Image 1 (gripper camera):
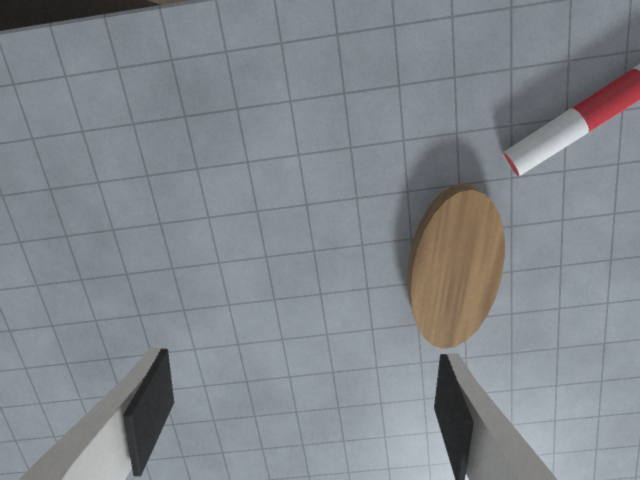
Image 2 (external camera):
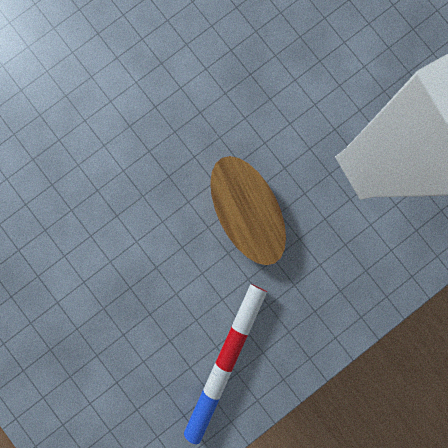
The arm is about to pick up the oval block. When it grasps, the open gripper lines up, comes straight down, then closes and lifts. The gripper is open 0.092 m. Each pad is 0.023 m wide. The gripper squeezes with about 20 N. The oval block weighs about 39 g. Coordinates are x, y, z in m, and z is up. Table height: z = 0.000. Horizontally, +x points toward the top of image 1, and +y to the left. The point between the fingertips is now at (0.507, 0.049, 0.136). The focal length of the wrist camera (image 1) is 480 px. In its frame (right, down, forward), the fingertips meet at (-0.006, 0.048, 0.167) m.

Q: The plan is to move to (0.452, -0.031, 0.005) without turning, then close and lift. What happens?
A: It's held firmly, and lifts cleanly.
